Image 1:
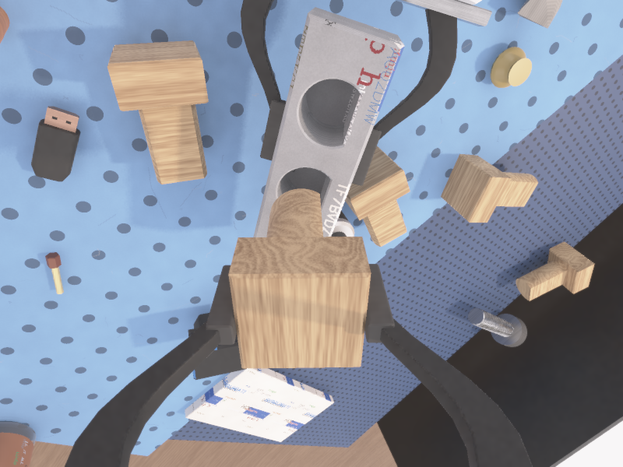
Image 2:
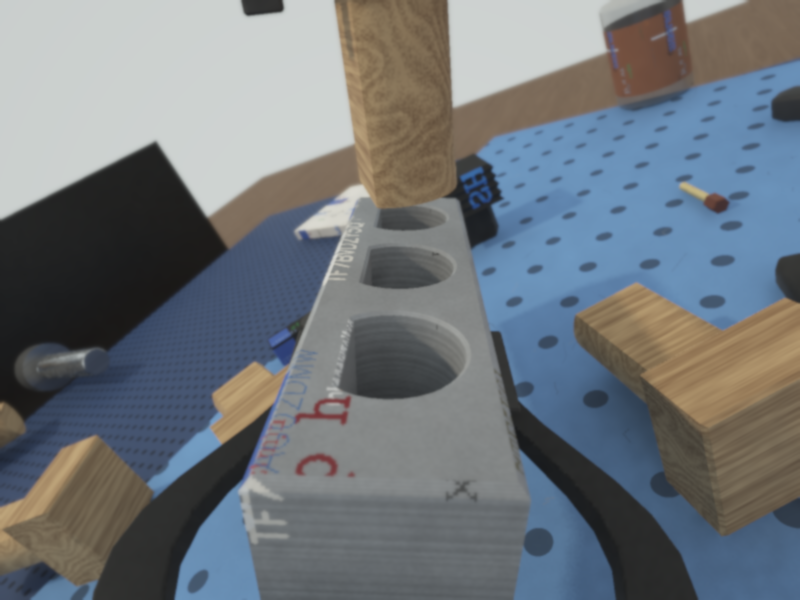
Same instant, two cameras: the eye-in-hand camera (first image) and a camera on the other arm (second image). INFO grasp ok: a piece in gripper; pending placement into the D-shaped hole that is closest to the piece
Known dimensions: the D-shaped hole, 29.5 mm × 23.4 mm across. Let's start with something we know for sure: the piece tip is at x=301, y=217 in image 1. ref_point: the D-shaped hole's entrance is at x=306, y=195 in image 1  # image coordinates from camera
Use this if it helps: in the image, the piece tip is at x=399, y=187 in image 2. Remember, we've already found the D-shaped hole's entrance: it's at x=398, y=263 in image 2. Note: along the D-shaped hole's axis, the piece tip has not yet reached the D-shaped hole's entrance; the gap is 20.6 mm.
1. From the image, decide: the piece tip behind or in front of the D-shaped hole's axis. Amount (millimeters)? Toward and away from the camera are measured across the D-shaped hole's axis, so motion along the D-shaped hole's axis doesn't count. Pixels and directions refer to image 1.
in front, 0.1 mm
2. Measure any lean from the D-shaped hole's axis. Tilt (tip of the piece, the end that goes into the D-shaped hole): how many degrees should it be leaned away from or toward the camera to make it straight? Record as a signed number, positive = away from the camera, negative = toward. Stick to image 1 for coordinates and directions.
-3°
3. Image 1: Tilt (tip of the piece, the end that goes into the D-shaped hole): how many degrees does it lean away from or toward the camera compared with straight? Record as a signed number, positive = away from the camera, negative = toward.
3°
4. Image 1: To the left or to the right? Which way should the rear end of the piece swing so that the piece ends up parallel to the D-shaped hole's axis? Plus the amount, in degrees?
left, 6°
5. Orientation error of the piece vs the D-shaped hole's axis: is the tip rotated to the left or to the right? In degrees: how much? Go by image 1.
left, 6°
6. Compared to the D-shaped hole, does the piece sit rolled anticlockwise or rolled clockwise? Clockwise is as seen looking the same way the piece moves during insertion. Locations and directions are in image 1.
anticlockwise
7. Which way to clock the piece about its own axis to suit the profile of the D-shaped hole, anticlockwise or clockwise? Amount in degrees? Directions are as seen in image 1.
clockwise, 16°
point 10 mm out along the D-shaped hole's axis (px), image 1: x=304, y=205
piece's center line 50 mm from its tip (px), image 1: x=301, y=290
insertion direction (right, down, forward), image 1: [0.10, -0.55, 0.83]
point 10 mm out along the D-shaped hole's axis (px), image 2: x=399, y=228
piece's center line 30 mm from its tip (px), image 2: x=385, y=55
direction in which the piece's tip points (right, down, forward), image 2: [0.10, 0.86, 0.50]
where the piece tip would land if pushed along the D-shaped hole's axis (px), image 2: x=399, y=263
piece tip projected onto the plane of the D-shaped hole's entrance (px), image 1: x=306, y=195
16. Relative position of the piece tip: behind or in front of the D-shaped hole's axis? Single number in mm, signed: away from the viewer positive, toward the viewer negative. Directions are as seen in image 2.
-0.1
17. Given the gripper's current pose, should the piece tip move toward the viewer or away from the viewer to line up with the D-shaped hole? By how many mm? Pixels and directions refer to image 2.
away, 0.1 mm
